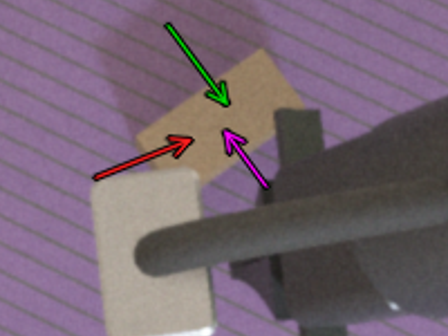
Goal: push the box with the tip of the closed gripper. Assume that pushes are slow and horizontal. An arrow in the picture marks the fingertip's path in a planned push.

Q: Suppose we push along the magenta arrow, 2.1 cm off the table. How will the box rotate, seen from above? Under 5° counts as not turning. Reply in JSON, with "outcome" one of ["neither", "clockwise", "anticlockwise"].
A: {"outcome": "neither"}
